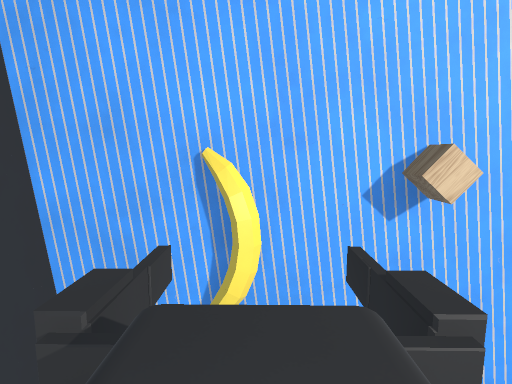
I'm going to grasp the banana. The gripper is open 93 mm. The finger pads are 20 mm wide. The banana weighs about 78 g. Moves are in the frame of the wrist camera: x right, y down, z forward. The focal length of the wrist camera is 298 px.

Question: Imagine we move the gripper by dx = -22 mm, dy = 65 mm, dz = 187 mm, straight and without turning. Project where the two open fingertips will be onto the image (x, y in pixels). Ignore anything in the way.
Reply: (198, 280) and (278, 280)

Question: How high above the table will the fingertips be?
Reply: -26 mm

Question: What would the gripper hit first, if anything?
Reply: The table
